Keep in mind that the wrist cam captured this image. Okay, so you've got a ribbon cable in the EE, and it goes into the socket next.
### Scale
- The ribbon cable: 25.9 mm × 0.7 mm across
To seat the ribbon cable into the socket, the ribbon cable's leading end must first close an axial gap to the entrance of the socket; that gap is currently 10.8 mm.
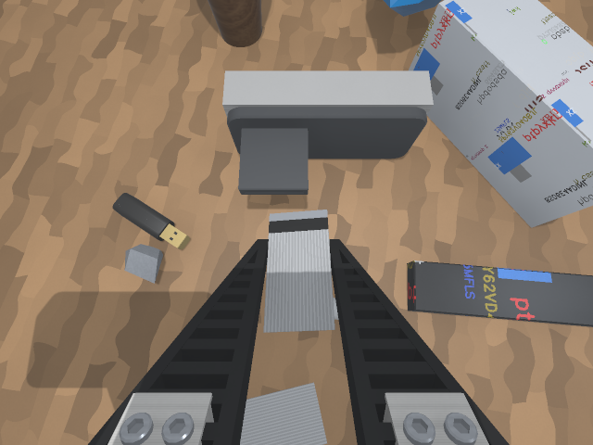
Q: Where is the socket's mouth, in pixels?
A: (273, 192)

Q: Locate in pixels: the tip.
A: (298, 212)

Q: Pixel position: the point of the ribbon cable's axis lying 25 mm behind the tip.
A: (298, 263)

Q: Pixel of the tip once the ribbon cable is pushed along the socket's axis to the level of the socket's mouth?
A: (298, 189)

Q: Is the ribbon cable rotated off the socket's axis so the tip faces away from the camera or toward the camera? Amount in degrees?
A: 16° away

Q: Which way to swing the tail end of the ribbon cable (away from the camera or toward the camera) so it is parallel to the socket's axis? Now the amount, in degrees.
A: 16° away

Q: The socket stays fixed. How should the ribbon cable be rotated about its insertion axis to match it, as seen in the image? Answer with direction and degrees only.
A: clockwise 7 degrees

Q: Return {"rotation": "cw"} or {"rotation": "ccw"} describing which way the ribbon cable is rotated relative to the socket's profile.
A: {"rotation": "ccw"}

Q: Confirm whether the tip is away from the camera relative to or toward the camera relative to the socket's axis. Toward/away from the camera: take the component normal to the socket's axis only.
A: Toward

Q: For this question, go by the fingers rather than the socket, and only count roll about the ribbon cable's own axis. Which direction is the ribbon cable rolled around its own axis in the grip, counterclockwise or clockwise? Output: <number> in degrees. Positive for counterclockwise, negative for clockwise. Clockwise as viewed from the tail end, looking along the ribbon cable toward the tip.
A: 7

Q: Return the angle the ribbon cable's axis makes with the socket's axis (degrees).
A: 16

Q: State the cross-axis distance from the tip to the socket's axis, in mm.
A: 12
